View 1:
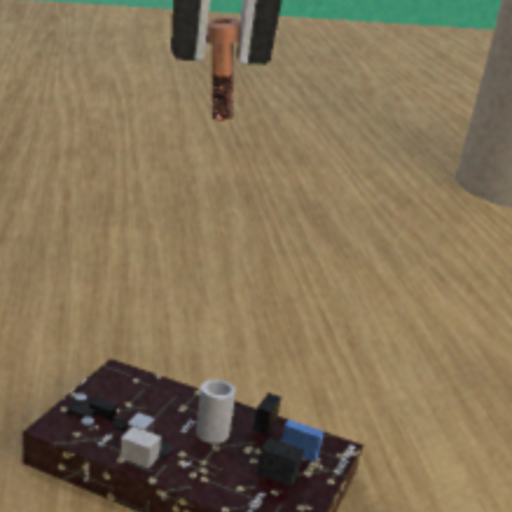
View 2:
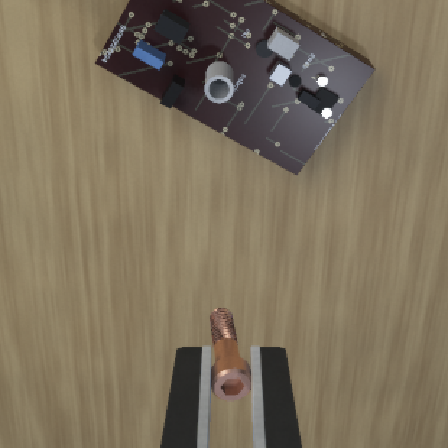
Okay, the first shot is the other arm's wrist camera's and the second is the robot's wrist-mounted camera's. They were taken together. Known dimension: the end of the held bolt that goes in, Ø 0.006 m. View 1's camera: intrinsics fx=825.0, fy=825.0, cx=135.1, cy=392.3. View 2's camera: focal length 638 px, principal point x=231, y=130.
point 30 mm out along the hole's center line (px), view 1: x=232, y=287
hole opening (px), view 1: x=218, y=388
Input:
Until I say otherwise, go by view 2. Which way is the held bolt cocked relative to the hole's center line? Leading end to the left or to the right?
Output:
left
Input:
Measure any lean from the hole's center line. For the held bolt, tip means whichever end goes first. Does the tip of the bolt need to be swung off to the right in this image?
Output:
Yes.
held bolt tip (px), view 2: x=220, y=316
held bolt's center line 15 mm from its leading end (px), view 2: x=227, y=358
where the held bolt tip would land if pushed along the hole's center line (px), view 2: x=223, y=196
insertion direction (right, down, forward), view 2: [0.00, -0.41, 0.91]
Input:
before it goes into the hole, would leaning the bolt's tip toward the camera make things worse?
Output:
no
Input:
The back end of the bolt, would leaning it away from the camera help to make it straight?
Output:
Yes
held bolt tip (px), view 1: x=222, y=117
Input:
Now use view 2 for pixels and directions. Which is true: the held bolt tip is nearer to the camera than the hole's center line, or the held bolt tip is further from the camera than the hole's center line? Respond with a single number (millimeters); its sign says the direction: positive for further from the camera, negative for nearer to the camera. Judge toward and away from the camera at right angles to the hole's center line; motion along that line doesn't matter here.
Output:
38.6
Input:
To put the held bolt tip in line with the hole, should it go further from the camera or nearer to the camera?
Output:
nearer
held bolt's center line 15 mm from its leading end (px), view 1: x=222, y=58
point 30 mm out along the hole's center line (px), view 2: x=217, y=128
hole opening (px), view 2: x=219, y=89
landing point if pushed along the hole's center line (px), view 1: x=199, y=319
